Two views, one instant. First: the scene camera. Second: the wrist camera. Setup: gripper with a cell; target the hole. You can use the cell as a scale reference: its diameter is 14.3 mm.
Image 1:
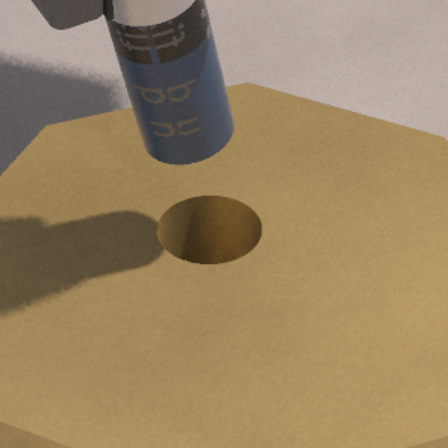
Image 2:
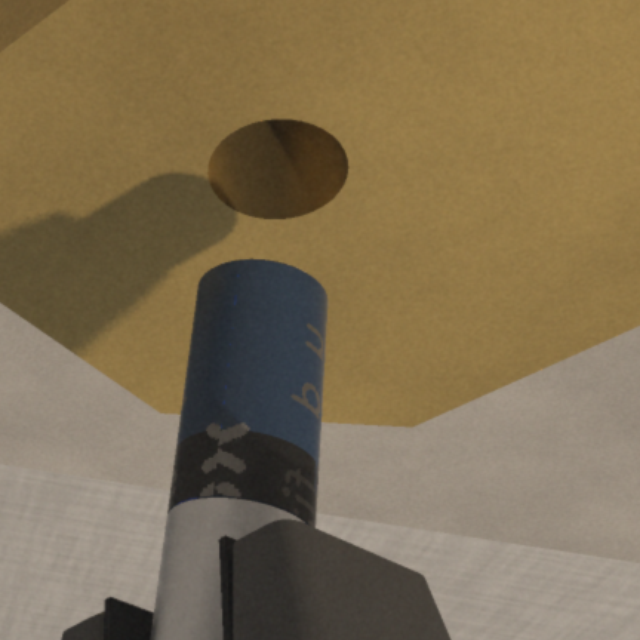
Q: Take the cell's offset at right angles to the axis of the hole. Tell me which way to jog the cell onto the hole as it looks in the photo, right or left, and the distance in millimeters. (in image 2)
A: Right, 2.9 millimeters

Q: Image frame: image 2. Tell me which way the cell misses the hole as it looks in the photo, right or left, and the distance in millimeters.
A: Left, 2.9 millimeters

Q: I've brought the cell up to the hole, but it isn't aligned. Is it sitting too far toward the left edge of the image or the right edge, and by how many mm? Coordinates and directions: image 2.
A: The left edge, 2.9 mm

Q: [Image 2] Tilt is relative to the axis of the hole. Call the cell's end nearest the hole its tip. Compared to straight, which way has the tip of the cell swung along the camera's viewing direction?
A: Toward the camera

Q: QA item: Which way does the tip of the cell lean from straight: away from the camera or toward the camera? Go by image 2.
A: The tip leans 8° toward the camera.

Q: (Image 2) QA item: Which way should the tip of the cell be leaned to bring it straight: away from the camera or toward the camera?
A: The tip should be leaned 8° away from the camera.

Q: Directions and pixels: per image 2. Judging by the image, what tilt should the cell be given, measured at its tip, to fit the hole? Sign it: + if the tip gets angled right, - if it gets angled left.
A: -8°
